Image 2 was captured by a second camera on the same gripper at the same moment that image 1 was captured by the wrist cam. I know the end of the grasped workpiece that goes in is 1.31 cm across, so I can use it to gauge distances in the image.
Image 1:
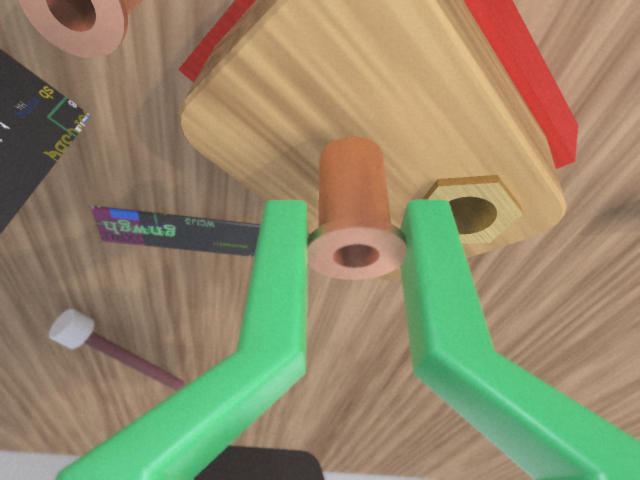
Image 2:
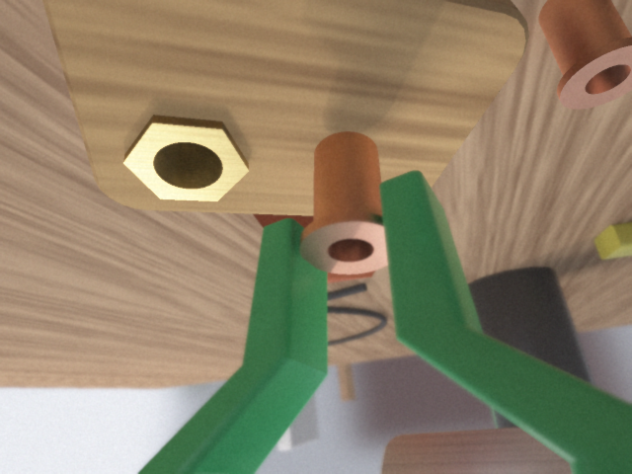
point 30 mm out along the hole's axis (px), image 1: (477, 337)
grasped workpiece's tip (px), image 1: (351, 160)
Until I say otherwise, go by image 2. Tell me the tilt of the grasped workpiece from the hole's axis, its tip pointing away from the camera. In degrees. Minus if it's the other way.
-1.2
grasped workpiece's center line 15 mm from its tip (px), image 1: (354, 221)
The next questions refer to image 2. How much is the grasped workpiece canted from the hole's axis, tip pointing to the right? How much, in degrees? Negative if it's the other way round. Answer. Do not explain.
8.5
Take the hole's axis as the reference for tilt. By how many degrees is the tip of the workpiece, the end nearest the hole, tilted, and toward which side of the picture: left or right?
8.5° to the right
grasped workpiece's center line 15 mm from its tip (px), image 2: (348, 215)
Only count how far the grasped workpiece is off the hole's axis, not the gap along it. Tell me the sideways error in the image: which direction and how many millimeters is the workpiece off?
Right, 31.9 mm
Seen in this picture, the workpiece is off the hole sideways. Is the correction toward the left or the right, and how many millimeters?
Toward the left, 31.9 mm
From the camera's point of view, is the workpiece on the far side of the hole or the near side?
The near side
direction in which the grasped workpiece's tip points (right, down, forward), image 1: [0.00, -0.84, 0.54]
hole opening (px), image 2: (188, 167)
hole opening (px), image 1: (465, 216)
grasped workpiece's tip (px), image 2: (345, 155)
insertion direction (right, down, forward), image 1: [0.14, -0.80, 0.59]
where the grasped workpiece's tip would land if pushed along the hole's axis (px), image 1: (352, 152)
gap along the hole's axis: 2.5 mm
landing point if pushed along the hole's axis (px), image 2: (343, 147)
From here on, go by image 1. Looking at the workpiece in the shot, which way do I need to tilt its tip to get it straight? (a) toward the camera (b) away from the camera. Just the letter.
b
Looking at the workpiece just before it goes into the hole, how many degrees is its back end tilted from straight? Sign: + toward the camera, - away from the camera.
-5.1°
